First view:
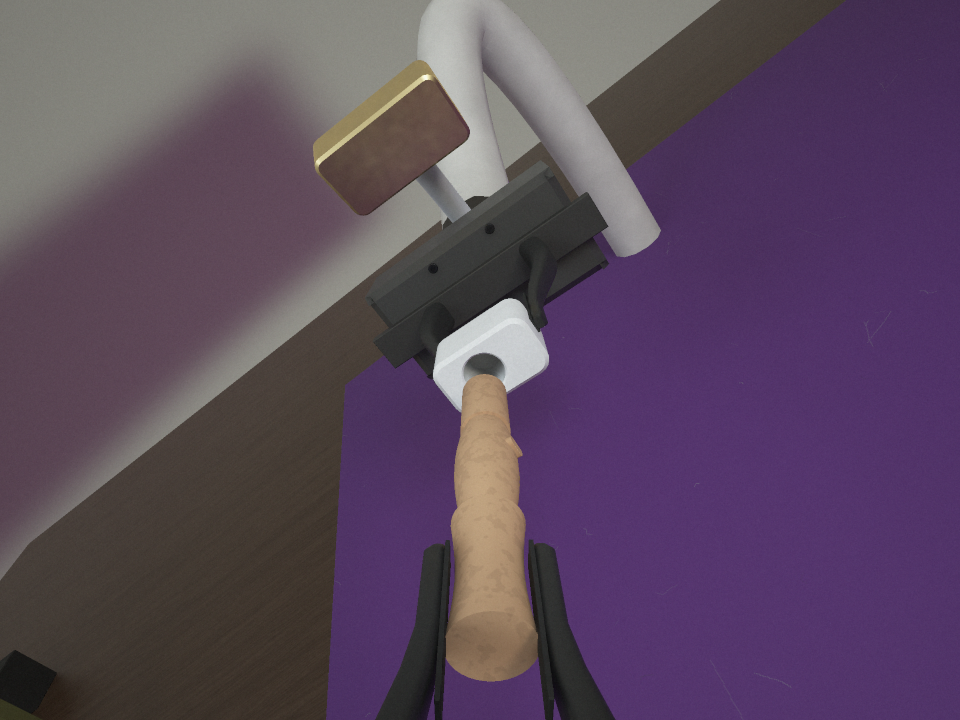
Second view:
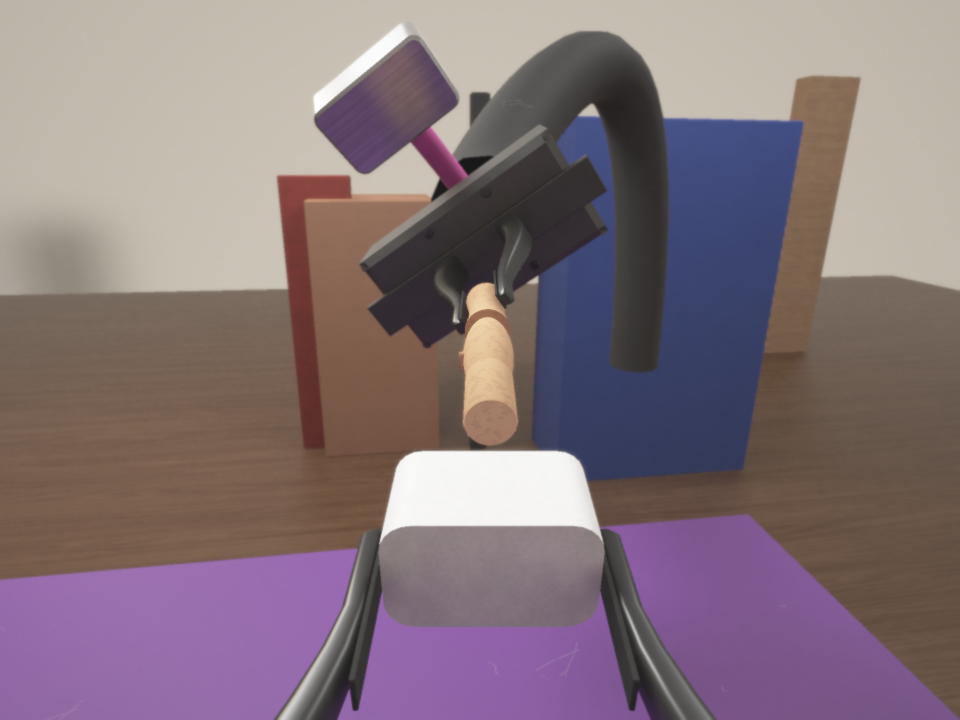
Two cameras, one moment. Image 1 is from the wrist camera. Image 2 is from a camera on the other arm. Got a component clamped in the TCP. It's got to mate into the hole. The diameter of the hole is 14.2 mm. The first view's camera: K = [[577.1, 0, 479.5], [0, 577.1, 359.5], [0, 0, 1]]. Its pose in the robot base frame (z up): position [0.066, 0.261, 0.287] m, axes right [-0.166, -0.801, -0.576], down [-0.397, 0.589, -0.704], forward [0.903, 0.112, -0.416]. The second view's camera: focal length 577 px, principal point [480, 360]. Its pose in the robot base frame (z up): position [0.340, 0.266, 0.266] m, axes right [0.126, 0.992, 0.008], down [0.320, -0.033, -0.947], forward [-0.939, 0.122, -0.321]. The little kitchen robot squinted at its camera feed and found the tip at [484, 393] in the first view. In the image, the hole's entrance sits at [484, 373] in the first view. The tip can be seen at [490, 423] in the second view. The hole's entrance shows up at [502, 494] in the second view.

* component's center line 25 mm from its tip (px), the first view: [485, 436]
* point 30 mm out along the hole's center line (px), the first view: [485, 417]
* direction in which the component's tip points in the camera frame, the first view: [-0.01, -0.39, 0.92]
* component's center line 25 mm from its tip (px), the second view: [489, 376]
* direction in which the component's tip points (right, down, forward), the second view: [0.00, 0.42, -0.91]
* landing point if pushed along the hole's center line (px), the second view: [492, 480]
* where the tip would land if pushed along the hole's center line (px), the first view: [483, 362]

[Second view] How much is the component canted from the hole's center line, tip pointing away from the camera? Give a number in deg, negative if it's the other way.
0

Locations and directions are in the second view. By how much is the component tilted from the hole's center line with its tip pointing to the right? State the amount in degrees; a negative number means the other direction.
0

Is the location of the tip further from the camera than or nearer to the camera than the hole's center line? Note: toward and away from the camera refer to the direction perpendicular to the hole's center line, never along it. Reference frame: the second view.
nearer

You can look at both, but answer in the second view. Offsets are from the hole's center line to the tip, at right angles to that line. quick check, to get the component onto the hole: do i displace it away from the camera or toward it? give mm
away from the camera, 3.6 mm

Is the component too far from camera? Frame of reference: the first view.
No

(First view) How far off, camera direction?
4.0 mm too close to the camera.
